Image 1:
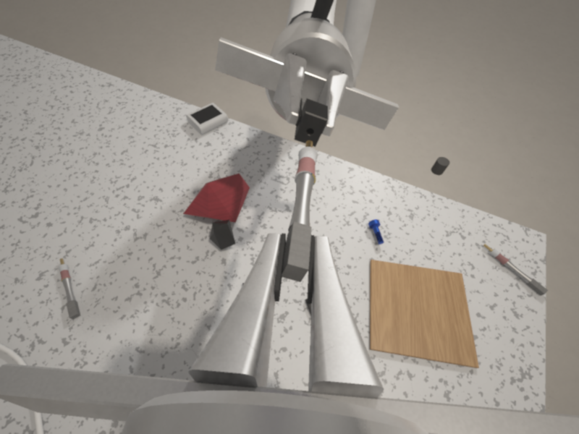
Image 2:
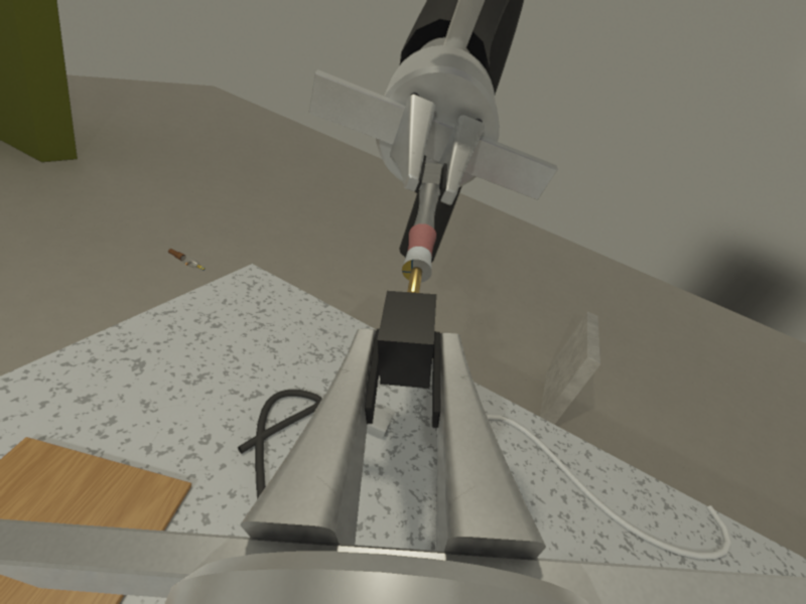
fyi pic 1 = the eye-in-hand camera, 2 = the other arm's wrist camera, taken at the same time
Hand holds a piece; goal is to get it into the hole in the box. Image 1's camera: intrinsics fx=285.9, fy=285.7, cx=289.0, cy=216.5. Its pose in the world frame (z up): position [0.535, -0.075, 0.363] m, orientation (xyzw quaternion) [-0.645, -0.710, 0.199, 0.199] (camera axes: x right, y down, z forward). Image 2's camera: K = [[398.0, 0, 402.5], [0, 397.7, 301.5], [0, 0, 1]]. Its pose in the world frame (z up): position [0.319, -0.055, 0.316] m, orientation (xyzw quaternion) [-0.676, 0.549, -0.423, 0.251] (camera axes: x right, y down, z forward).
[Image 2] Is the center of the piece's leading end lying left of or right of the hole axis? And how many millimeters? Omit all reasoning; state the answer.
0 mm
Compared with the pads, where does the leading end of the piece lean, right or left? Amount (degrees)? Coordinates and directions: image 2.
1.6° left
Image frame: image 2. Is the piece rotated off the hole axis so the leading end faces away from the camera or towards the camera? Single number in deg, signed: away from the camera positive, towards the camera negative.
-0.4
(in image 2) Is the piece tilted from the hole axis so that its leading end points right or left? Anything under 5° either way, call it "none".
none
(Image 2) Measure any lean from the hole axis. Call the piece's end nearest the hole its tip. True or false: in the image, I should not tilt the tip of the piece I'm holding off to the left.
True
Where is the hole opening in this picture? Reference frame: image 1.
[310, 131]
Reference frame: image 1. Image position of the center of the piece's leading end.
[309, 143]
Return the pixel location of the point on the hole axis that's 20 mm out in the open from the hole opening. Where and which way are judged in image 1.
[308, 151]
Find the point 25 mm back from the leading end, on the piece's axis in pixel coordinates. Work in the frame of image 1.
[306, 170]
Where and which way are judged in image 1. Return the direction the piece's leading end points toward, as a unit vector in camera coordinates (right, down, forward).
[0.11, -0.70, 0.71]
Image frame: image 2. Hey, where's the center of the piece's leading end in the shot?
[412, 295]
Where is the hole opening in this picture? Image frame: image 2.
[411, 316]
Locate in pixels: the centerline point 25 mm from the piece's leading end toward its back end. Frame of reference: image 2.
[420, 246]
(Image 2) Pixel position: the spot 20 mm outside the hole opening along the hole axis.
[416, 270]
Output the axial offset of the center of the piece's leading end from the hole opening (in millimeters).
10
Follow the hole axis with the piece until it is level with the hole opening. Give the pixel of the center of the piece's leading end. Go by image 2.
[409, 319]
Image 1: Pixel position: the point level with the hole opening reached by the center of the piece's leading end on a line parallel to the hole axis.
[309, 134]
